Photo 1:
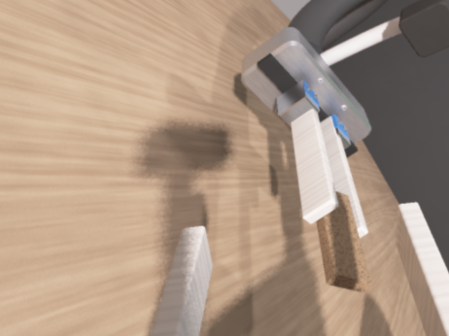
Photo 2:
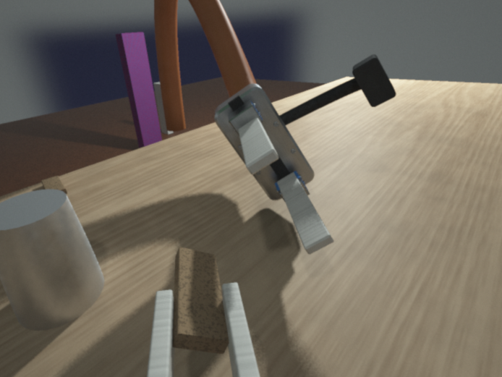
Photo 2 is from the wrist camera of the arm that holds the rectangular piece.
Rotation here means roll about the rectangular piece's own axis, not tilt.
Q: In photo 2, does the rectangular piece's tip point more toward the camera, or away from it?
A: Away
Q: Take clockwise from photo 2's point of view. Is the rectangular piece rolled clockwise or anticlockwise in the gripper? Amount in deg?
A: 21.7 deg clockwise
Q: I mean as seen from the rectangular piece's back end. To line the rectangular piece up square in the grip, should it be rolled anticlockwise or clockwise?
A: Anticlockwise
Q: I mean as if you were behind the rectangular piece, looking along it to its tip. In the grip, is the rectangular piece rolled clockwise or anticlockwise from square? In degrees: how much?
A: 21.7 deg clockwise
